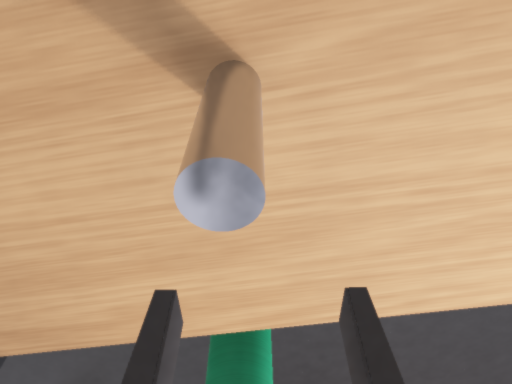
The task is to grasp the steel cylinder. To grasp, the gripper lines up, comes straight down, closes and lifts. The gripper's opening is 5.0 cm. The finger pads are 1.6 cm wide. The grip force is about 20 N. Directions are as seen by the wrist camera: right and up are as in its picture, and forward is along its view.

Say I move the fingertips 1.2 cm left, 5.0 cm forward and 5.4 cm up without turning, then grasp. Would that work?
Yes
